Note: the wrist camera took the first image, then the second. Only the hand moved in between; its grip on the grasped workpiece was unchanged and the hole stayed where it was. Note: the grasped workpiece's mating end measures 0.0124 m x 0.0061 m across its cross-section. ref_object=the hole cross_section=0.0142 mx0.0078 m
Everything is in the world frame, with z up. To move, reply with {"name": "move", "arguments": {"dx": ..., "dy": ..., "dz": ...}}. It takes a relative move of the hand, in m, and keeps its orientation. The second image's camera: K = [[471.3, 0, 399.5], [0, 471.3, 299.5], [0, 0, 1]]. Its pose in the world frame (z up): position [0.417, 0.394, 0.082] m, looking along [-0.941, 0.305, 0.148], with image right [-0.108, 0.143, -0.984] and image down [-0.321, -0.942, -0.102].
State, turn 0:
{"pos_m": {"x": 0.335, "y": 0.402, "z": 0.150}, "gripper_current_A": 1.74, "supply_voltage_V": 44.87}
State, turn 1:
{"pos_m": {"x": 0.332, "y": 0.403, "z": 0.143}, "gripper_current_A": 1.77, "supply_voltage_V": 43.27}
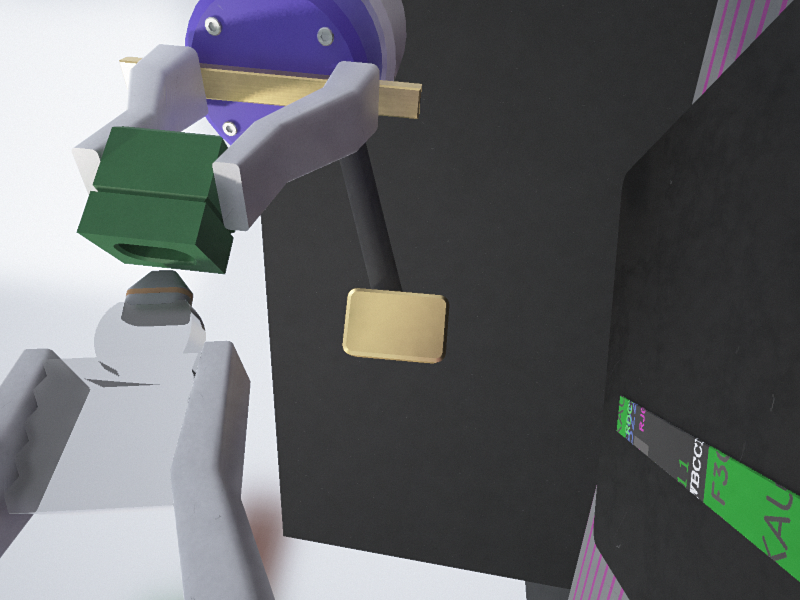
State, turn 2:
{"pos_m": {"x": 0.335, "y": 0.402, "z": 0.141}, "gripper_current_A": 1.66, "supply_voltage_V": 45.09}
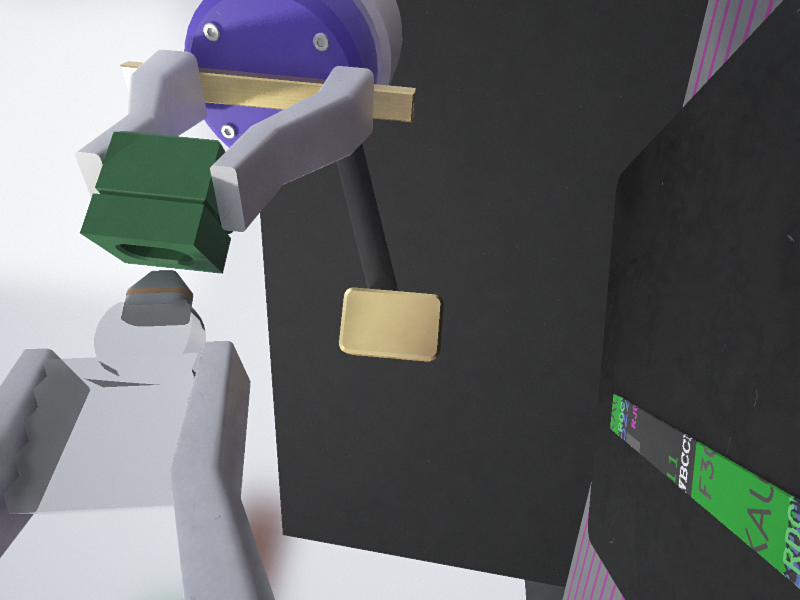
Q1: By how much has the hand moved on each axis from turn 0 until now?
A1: {"x": 0.000, "y": 0.000, "z": -0.009}
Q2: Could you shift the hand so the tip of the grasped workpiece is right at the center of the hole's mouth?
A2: {"name": "move", "arguments": {"dx": 0.003, "dy": 0.003, "dz": 0.001}}
